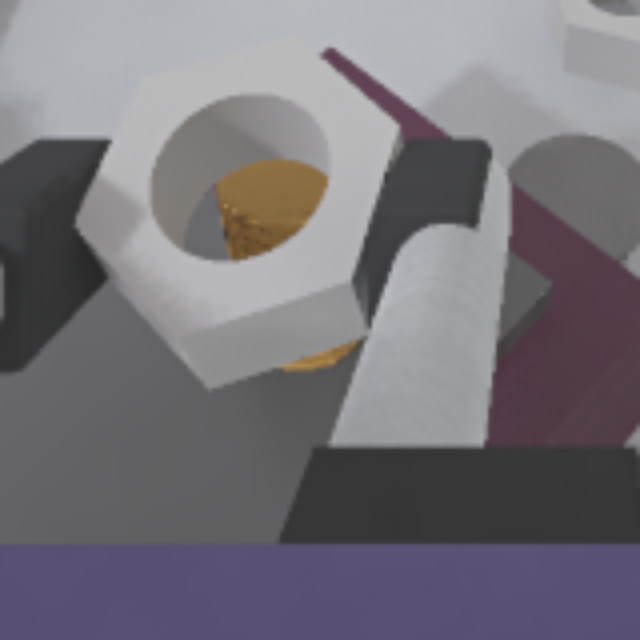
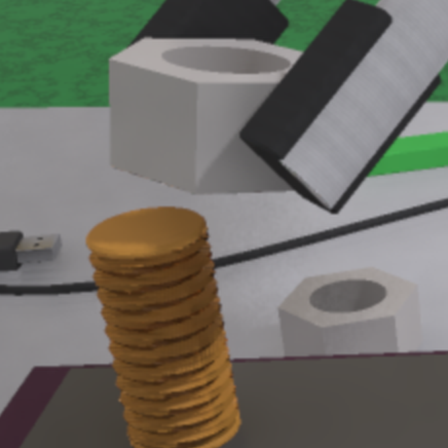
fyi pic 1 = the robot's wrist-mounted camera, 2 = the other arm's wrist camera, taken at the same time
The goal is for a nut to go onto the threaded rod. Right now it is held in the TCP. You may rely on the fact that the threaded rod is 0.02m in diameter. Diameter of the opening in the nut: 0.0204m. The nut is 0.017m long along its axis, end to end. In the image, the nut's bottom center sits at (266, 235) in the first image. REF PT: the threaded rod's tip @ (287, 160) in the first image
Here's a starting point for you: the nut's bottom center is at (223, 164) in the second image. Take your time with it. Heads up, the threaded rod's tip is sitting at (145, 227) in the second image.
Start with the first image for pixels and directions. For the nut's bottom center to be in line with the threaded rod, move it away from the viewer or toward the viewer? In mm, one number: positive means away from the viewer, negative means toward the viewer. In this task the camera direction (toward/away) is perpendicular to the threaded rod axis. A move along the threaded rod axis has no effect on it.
+15
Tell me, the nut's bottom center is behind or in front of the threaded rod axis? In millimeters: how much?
15 mm in front
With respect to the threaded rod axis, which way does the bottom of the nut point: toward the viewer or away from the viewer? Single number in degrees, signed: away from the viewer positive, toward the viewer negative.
+9
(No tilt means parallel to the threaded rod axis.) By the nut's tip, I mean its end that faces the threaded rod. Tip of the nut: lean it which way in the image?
Left
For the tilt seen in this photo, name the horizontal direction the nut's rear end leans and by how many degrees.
Left, 5°
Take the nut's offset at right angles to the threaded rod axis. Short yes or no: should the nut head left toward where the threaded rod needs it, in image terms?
No
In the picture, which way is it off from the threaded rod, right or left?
left
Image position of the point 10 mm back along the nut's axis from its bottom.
(252, 200)
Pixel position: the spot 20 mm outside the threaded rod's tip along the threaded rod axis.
(272, 63)
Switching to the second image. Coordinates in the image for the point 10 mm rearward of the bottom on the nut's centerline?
(225, 103)
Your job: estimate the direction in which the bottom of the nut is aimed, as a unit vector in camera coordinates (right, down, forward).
[-0.09, 0.90, 0.42]
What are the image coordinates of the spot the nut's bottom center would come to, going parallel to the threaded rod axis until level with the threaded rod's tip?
(229, 199)
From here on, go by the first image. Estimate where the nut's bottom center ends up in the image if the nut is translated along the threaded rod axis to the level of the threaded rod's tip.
(271, 264)
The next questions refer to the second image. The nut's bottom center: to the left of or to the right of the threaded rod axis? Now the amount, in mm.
14 mm right
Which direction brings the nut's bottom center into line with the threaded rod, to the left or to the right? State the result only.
left
